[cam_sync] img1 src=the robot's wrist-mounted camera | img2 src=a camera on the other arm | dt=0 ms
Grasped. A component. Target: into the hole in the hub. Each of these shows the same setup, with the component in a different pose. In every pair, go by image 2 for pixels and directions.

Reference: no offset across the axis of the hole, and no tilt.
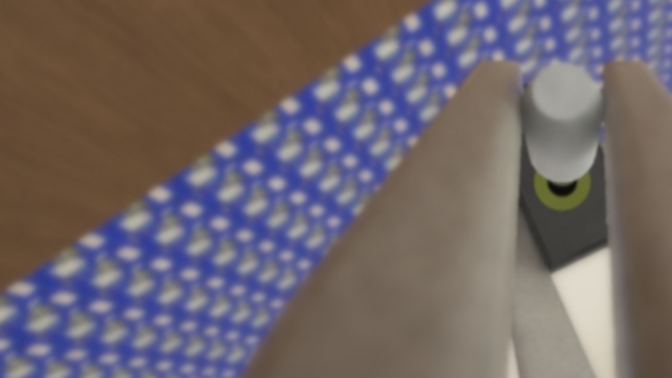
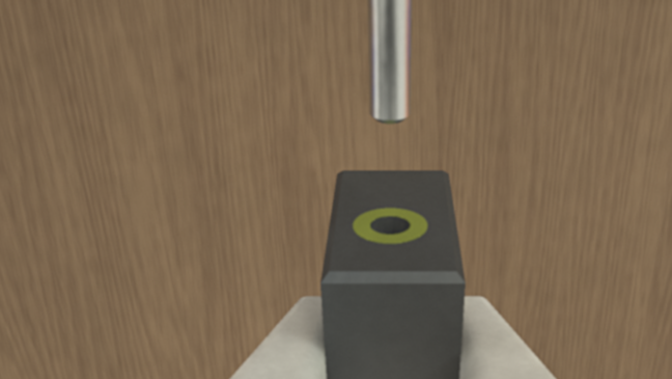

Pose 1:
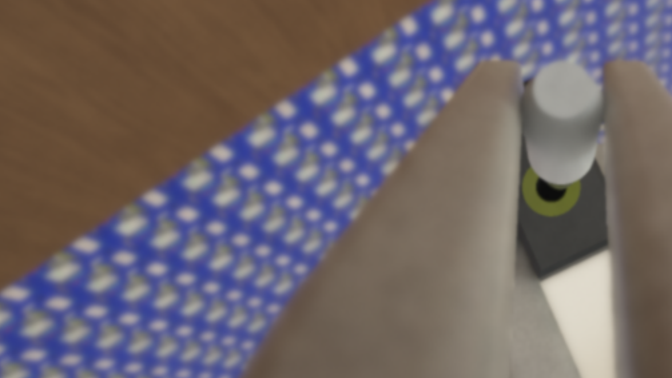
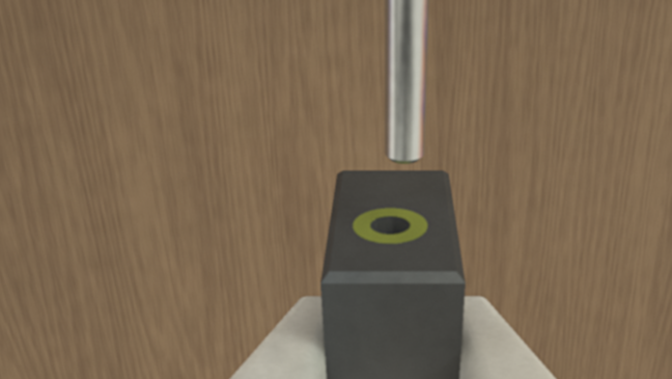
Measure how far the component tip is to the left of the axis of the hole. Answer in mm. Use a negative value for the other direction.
-1.4
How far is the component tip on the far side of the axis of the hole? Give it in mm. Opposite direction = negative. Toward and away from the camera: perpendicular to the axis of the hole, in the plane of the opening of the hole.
+0.2
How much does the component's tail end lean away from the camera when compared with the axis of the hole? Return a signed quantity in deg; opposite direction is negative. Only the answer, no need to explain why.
0
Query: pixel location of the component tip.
[404, 158]
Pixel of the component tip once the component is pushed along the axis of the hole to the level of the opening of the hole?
[403, 224]
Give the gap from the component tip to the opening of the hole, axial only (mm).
7.4 mm

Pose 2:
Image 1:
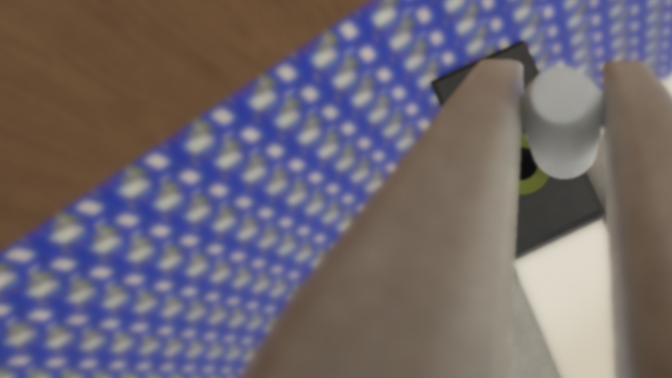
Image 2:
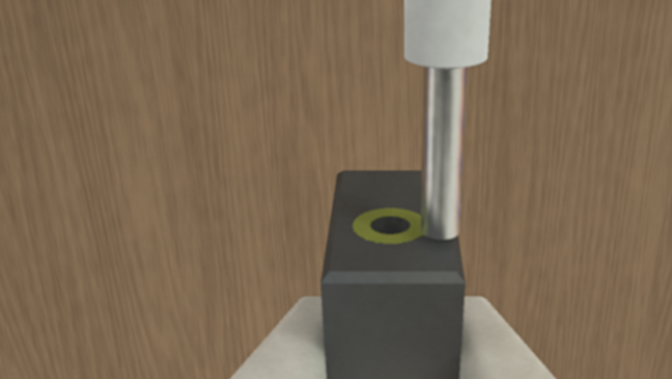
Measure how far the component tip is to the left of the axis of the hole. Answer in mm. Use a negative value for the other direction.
-5.2
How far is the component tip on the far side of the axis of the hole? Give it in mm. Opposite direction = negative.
-2.4
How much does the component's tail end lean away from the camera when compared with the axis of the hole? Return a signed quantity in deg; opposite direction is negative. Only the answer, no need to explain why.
+1
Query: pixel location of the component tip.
[440, 235]
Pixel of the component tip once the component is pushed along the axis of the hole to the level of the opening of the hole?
[440, 236]
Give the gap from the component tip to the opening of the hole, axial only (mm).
0.2 mm

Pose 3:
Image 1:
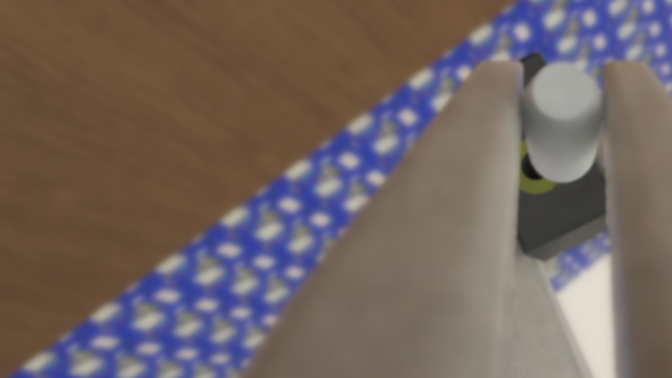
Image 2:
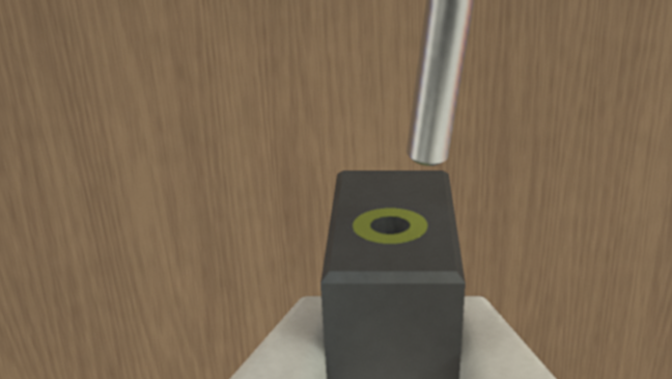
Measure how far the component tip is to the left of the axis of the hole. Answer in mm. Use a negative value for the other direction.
-3.5
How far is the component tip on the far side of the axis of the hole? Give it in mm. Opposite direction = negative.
-3.9
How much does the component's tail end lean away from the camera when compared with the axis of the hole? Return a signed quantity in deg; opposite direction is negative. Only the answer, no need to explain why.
-3
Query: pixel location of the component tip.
[426, 159]
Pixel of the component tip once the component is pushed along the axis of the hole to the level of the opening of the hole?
[424, 243]
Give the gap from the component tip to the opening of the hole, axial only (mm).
9.1 mm

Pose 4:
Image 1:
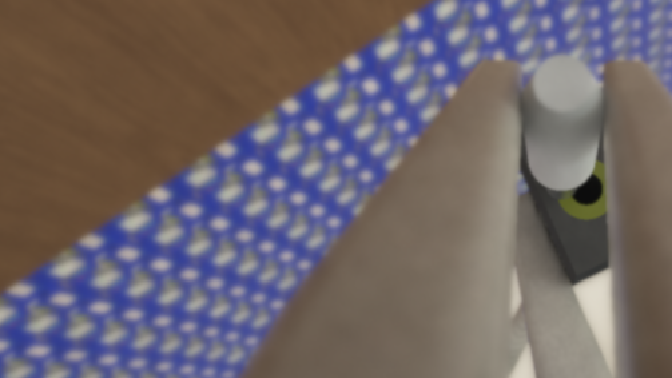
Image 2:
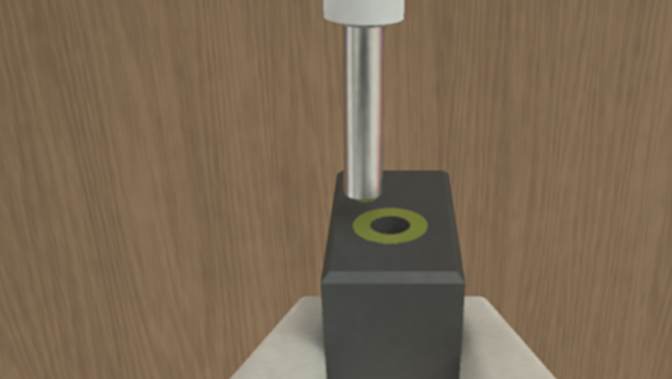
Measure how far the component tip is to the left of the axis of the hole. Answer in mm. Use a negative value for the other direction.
+2.8
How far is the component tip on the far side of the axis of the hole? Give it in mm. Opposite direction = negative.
+1.6
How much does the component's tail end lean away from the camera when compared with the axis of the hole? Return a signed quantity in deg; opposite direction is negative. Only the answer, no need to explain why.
+3
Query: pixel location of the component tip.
[363, 197]
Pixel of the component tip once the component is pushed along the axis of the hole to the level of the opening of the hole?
[363, 218]
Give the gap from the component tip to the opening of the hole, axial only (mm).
2.5 mm

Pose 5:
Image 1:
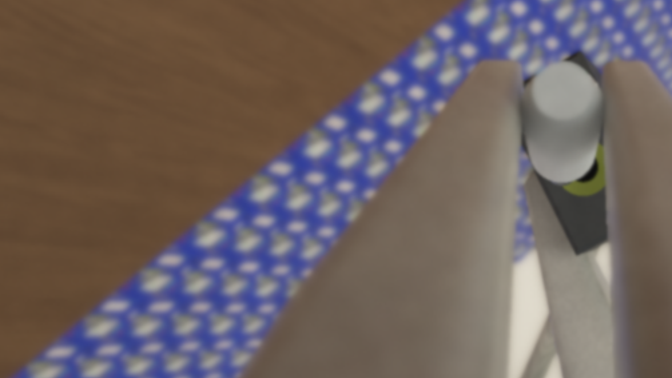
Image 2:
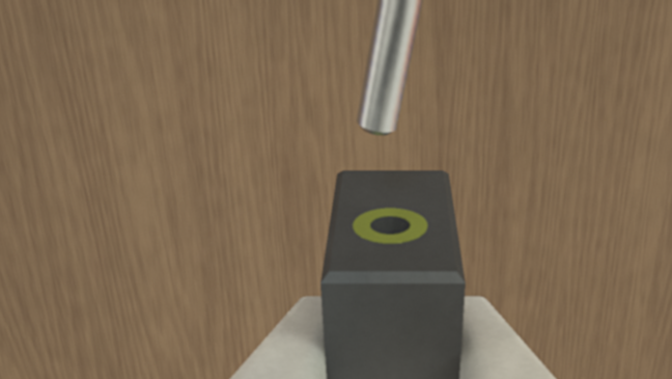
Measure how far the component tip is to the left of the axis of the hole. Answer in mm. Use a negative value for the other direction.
+1.4
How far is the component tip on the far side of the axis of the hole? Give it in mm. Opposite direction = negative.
-0.2
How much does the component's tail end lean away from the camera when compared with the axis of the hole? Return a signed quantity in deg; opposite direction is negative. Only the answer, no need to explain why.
0
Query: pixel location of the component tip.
[375, 129]
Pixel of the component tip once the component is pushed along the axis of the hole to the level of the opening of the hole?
[376, 226]
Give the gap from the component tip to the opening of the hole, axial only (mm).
10.5 mm
